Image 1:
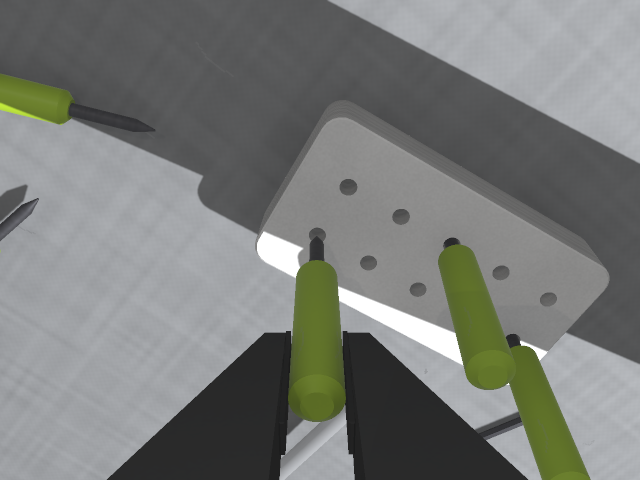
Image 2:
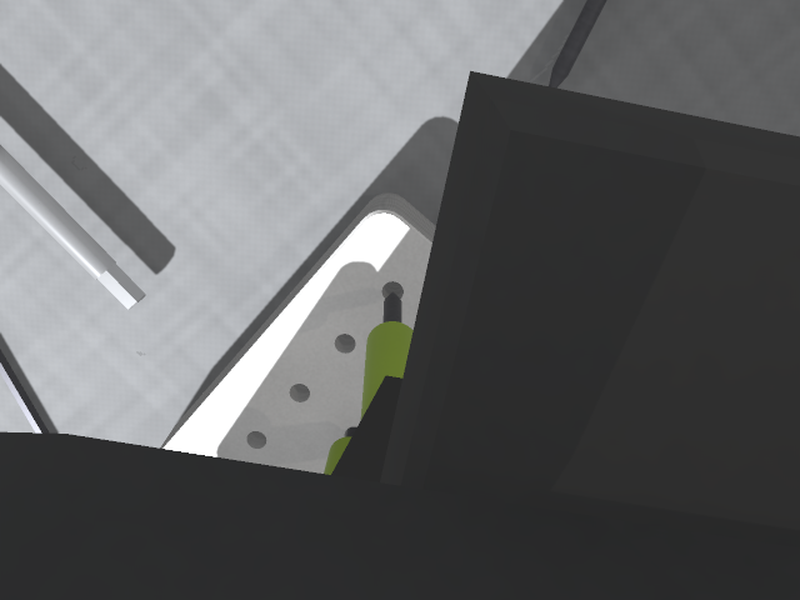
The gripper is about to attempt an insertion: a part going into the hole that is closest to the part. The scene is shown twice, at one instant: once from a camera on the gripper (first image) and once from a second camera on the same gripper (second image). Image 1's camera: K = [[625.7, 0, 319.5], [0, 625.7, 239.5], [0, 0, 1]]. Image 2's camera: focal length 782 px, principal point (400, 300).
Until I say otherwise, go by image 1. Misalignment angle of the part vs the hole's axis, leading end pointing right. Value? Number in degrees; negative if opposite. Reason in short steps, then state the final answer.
Leading end at (316, 237)
50 mm back along its center line: (316, 337)
If it were straight, that would be at (302, 349)
The difference has a component of 12.5 px right
At about 5.19 px/mm, that's 12.5 / 5.19 = 2.4 mm
Its rear end leans asin(2.4 / 50) = 3° that way, so its leading end points left
=> -3

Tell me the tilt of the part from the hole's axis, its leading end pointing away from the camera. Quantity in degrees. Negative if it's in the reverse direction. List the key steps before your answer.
If it were straight, the part would be seen about 26° from end-on
It's seen about 23° from end-on
Its rear end leans 26 - 23 = 3° toward the camera, so its leading end points away from the camera
=> 3

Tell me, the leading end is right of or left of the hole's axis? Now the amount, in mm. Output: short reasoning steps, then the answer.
Leading end at (316, 237), hole at (317, 235)
Gap along the axis ≈ 1.1 mm
Pushed straight in, it lands at (316, 235)
Its miss has a component of 0.5 px left
Scale that way ≈ 3.75 px/mm
Offset = 0.5 / 3.75 = 0.1 mm
=> Left, 0.1 mm
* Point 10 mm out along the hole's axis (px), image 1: (315, 252)
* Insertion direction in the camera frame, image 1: [0.05, -0.44, 0.90]
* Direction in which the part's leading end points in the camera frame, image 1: [-0.01, -0.39, 0.92]
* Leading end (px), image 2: (392, 292)
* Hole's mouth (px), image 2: (392, 291)
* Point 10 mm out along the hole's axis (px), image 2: (390, 307)
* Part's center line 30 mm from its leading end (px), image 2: (392, 357)
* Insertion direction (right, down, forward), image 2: [0.04, -0.33, 0.94]
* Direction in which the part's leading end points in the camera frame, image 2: [-0.01, -0.39, 0.92]
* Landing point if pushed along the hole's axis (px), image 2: (393, 291)
